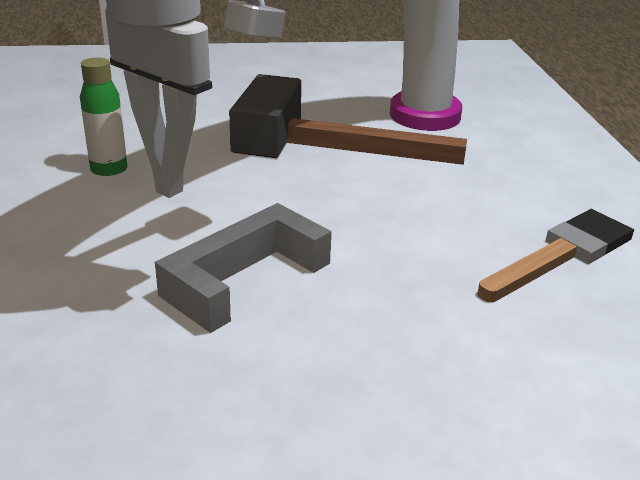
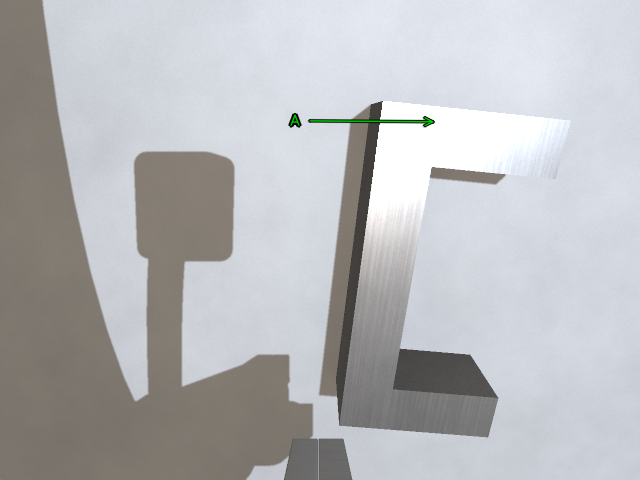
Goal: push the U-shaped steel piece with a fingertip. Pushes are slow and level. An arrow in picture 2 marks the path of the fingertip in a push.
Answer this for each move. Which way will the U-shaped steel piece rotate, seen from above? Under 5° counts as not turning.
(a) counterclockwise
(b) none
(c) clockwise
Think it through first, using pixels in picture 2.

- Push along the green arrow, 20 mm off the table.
Center of mass: (409, 272)
Path: (309, 120) to (432, 121)
Looking along the push, its line passes 64 mm left of the center of mass.
Pushing on the left turns it clockwise.
Answer: c
